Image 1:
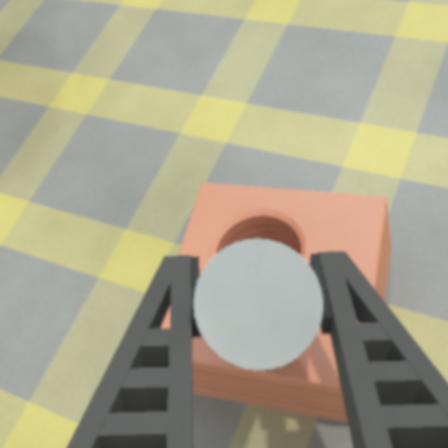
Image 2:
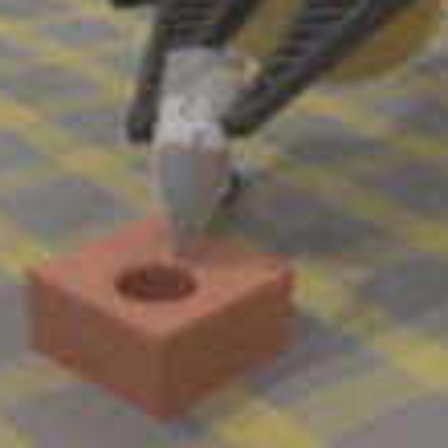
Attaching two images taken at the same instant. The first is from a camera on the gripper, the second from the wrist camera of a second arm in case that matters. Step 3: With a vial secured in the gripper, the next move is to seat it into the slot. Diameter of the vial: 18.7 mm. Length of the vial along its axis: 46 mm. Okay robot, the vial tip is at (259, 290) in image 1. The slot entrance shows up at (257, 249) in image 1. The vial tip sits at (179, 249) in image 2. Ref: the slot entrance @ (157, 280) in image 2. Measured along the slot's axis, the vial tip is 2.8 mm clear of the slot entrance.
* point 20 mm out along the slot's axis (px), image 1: (238, 199)
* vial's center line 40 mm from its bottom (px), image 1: (258, 301)
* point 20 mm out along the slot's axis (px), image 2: (157, 199)
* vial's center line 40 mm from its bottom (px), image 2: (204, 81)
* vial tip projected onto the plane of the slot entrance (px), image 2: (179, 260)
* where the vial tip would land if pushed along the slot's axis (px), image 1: (262, 296)
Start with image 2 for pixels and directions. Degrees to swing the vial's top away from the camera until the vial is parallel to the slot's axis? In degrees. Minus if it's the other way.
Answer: -30
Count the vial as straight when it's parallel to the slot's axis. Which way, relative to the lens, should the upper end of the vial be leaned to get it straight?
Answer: Toward the lens
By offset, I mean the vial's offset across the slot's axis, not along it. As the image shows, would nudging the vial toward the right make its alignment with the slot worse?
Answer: Yes
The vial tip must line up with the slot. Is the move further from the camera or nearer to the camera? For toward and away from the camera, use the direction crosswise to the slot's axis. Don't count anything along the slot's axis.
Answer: nearer
